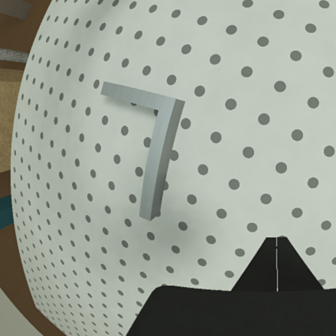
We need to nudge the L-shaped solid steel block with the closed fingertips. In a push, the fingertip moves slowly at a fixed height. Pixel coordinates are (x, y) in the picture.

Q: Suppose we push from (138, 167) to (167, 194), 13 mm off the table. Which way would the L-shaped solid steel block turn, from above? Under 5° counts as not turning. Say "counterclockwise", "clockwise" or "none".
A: counterclockwise
